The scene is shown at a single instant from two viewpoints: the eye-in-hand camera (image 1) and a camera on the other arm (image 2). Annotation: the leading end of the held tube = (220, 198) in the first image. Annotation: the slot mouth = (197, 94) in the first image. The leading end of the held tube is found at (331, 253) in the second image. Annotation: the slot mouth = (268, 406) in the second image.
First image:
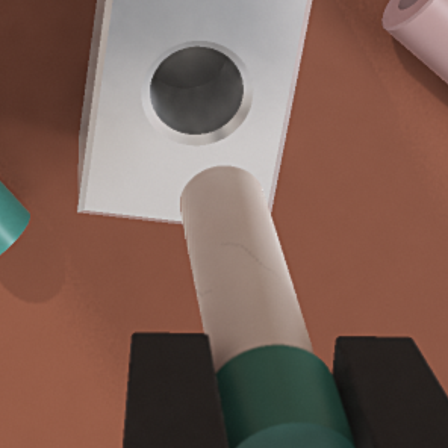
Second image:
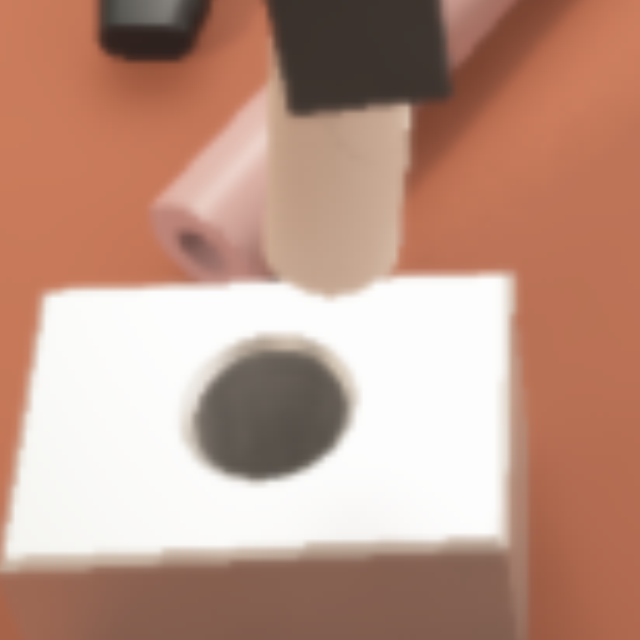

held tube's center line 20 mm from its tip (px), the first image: (244, 288)
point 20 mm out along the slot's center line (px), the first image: (209, 145)
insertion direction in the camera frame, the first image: [0.02, -0.34, 0.94]
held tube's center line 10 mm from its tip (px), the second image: (335, 177)
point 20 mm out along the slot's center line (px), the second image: (238, 278)
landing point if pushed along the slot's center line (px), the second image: (355, 377)
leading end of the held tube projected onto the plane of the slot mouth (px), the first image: (207, 143)

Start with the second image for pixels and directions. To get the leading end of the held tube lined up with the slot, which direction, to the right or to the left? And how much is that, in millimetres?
8 mm left

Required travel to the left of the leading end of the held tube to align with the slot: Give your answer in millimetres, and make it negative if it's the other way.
8

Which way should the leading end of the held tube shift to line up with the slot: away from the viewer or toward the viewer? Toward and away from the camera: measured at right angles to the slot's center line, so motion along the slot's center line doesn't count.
toward

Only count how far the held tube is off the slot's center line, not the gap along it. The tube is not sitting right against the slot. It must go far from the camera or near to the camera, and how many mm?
Near to the camera, by 1 mm.

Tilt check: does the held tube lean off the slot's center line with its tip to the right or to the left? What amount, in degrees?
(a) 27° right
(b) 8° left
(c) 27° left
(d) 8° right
b

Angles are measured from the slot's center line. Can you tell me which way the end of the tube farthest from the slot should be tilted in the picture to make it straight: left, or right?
Left

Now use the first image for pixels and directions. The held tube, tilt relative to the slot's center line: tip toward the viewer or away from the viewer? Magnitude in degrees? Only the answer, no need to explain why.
9° toward

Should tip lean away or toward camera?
away
